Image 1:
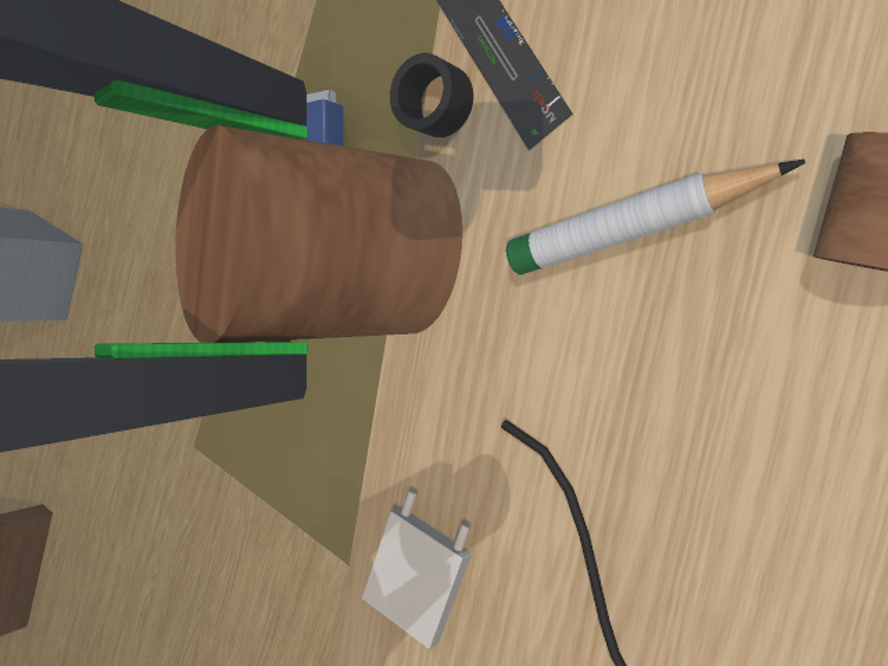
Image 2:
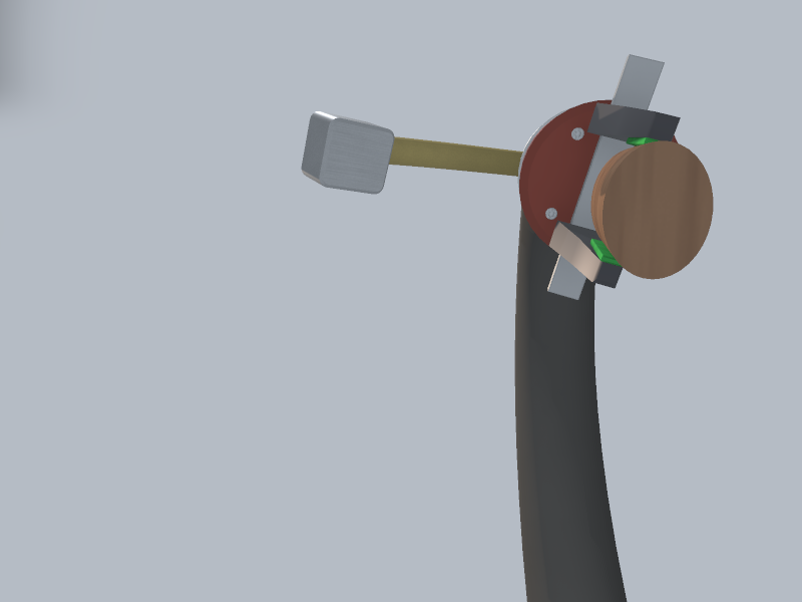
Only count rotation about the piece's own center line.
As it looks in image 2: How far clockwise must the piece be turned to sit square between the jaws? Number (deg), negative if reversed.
17
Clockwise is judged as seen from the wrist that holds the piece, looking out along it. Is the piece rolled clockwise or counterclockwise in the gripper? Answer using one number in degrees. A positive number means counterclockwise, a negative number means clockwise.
-17
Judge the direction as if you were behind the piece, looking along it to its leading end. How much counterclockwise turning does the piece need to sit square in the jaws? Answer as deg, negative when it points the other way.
17
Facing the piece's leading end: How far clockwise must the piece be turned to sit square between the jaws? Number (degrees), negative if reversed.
17
